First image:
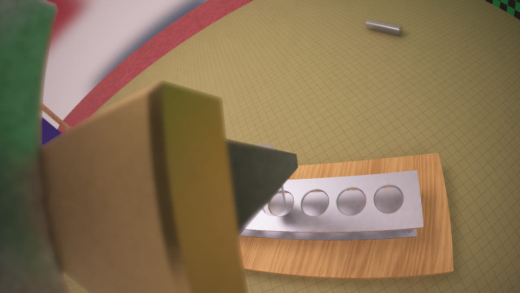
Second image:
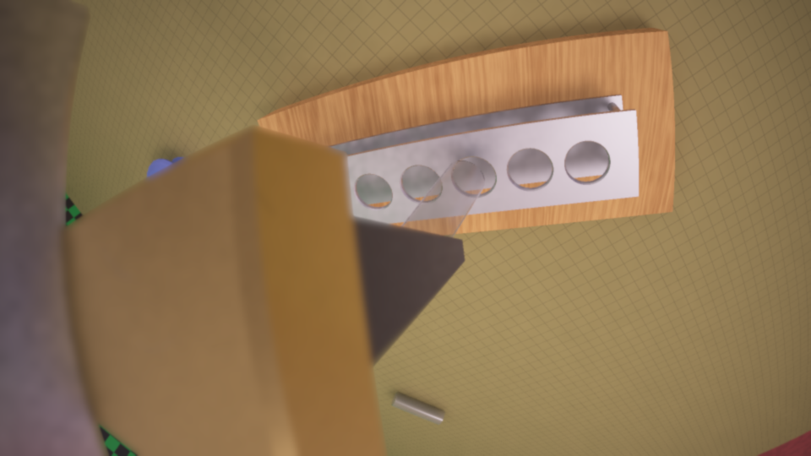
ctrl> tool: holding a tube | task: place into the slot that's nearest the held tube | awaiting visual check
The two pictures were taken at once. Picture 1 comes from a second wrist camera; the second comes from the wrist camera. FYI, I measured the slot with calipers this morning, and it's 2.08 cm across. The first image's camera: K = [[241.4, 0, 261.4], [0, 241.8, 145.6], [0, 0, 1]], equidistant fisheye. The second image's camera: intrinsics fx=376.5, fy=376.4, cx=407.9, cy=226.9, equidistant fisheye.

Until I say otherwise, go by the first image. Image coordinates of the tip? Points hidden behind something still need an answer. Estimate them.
[273, 205]
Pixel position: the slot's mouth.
[280, 203]
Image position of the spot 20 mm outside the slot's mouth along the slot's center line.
[270, 193]
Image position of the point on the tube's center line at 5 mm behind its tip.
[273, 202]
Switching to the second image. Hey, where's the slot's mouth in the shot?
[473, 177]
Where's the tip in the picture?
[466, 176]
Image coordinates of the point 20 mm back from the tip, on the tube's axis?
[447, 203]
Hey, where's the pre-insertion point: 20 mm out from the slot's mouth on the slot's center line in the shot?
[467, 197]
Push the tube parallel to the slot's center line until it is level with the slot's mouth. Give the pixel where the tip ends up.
[470, 165]
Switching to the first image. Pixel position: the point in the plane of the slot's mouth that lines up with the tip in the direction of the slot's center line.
[279, 211]
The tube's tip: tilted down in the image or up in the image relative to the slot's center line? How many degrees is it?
2° down
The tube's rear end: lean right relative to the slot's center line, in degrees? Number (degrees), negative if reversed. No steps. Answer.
16
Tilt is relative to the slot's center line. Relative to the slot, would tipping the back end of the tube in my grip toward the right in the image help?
No
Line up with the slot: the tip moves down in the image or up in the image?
Up
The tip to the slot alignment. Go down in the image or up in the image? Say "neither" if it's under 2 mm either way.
Up
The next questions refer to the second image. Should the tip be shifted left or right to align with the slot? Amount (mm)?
3 mm right
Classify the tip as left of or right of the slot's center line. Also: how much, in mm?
3 mm left
